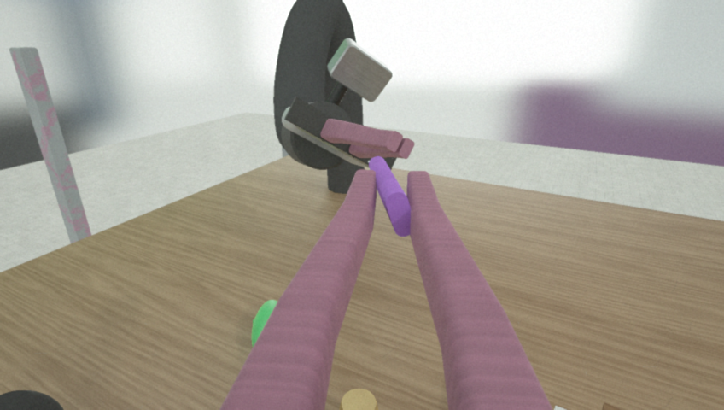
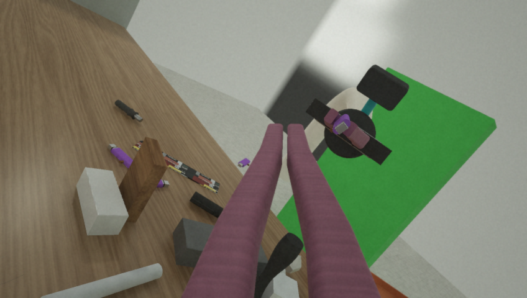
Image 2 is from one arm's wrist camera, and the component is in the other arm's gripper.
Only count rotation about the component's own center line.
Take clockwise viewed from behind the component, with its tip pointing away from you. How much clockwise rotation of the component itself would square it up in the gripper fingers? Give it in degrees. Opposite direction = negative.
18
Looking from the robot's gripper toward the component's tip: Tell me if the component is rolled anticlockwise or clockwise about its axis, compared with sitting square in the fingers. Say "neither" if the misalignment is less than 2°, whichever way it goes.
Anticlockwise
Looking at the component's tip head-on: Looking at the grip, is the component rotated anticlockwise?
No
